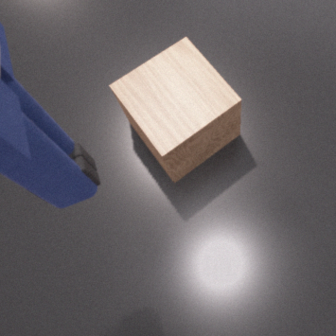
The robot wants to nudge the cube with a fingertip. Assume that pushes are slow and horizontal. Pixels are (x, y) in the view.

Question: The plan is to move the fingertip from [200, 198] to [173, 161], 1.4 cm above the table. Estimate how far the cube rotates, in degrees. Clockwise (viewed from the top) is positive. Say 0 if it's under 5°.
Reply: 18
